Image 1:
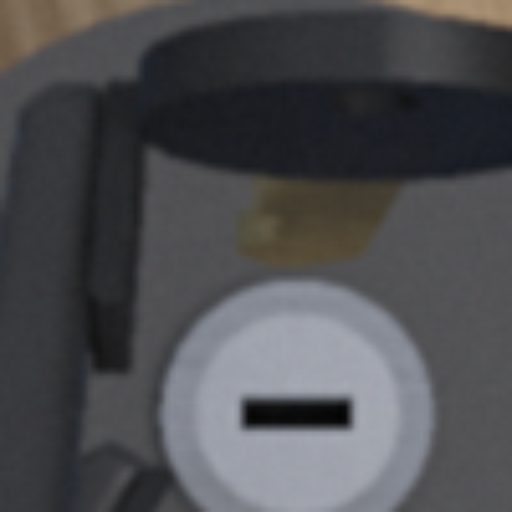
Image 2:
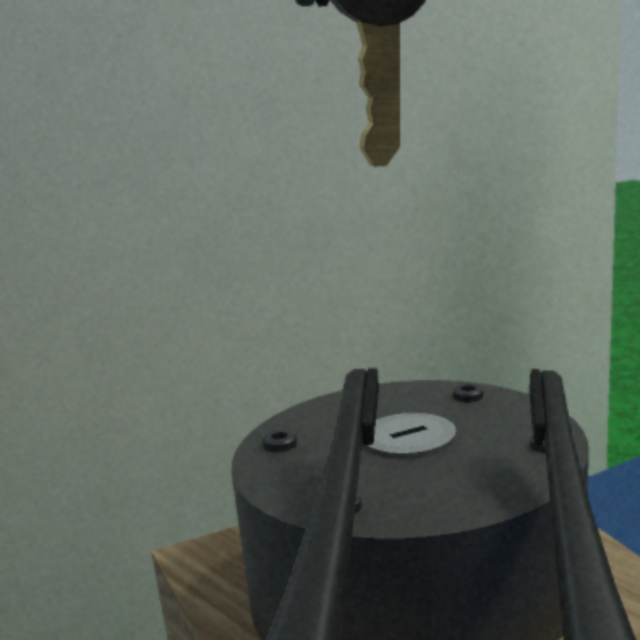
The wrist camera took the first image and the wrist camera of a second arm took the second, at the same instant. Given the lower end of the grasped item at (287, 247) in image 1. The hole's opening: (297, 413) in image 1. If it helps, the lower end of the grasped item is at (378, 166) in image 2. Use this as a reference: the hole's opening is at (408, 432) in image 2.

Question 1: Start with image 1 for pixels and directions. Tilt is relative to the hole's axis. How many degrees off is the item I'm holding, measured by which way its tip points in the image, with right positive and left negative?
-4°

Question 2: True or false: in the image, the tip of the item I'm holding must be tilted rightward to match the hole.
True

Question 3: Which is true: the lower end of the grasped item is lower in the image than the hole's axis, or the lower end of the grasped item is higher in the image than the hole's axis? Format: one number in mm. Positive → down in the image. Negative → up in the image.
-0.9
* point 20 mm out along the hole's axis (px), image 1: (310, 361)
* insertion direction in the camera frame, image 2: [0.01, 0.92, 0.38]
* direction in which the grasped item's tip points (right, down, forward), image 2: [-0.04, 0.94, 0.34]
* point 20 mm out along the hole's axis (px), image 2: (402, 330)
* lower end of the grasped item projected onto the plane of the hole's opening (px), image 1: (261, 398)

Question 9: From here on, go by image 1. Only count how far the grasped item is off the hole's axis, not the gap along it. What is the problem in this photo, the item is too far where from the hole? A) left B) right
A

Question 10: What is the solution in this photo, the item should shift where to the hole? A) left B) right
B
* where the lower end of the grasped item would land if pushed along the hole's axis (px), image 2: (395, 433)
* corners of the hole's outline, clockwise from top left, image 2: (388, 434), (423, 425), (428, 429), (393, 438)
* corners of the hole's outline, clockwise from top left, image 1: (241, 397), (354, 397), (354, 429), (241, 429)
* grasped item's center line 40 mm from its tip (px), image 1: (383, 48)

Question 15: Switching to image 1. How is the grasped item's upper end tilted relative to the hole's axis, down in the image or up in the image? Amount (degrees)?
0 degrees

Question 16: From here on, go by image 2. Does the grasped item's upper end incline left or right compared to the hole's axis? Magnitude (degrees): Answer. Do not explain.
right, 3 degrees

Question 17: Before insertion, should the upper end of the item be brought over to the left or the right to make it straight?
left
